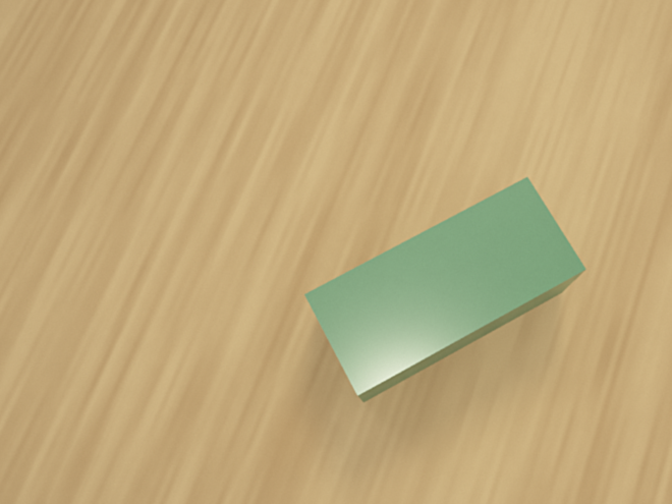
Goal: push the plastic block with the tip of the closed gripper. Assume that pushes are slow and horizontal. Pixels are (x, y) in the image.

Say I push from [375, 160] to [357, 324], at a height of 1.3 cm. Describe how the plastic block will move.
It slides, and turns counterclockwise by about 35° (seen from above).
